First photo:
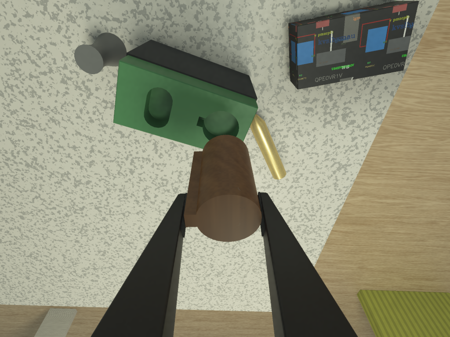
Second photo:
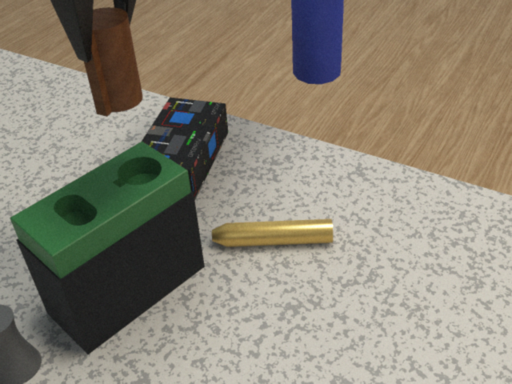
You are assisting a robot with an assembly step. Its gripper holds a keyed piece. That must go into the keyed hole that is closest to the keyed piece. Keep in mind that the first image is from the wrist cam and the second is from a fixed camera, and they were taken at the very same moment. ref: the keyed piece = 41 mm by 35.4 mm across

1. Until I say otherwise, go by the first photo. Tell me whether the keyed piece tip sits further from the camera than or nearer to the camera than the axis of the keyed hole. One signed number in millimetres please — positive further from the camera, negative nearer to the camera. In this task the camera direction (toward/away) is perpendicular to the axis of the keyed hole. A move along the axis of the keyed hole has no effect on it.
-8

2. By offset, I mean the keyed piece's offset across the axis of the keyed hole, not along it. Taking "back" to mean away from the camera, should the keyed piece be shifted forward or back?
back

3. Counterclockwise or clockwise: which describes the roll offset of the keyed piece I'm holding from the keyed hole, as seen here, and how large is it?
Counterclockwise, 20°.

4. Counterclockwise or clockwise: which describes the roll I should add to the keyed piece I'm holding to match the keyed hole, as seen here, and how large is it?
Clockwise, 20°.

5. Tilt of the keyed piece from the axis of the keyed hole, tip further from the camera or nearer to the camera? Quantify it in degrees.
0 deg
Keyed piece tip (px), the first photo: (225, 155)
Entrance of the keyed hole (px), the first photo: (220, 128)
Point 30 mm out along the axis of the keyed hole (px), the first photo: (220, 142)
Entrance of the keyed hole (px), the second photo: (139, 170)
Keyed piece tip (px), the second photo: (119, 99)
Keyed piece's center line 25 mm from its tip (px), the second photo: (113, 70)
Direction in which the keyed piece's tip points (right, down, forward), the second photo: [0.05, 0.76, 0.65]
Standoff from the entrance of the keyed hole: 65 mm
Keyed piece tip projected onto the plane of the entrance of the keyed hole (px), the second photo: (134, 165)
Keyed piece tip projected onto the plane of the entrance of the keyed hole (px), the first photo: (224, 121)

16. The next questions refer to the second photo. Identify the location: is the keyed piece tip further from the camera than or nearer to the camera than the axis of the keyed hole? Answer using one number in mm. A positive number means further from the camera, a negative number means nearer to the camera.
+8

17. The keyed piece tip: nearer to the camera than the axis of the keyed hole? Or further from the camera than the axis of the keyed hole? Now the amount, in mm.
8 mm further

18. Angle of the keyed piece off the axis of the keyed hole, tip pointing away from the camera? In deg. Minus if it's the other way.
-1
